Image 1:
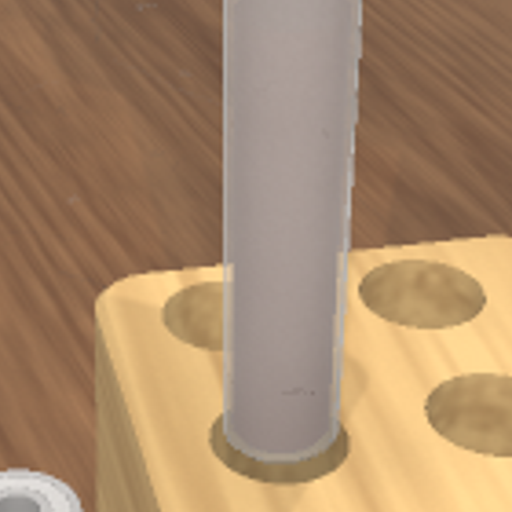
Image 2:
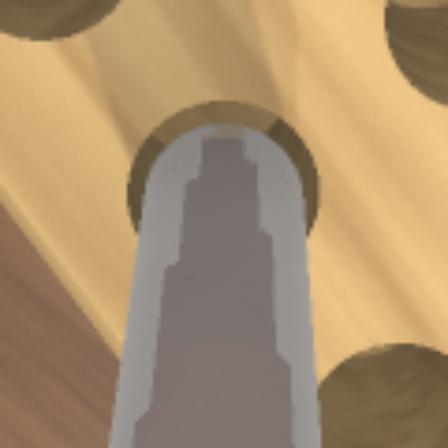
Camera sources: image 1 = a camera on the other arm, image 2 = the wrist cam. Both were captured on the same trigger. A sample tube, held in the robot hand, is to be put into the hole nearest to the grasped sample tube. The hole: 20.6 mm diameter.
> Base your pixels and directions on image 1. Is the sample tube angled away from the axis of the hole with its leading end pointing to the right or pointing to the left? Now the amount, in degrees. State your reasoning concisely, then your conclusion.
Leading end at (279, 431)
50 mm back along its center line: (289, 119)
If it were straight, that would be at (306, 122)
The difference has a component of 17.3 px to the left
At about 7.91 px/mm, that's 17.3 / 7.91 = 2.2 mm
Its back end leans asin(2.2 / 50) = 3° that way, so its leading end points to the right
=> 3° right

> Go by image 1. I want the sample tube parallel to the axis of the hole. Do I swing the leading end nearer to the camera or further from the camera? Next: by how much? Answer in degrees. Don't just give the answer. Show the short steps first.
If it were straight, the sample tube would be seen about 52° from end-on
It's seen about 53° from end-on
Its back end leans 53 - 52 = 1° further from the camera, so its leading end points nearer to the camera
=> 1° further
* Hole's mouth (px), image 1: (279, 439)
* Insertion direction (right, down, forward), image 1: [0.03, 0.76, 0.65]
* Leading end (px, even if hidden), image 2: (223, 198)
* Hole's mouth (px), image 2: (223, 194)
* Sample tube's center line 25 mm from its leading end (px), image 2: (221, 270)
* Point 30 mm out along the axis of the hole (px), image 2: (235, 283)
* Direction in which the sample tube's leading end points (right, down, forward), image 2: [0.02, -0.22, 0.98]
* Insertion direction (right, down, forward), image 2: [-0.02, -0.22, 0.97]
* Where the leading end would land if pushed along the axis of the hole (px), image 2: (223, 194)
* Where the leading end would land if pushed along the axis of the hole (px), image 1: (279, 439)

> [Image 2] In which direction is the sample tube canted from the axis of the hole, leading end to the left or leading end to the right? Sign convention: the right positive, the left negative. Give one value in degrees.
3

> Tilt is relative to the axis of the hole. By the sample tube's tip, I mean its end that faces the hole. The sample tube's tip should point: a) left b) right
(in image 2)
a
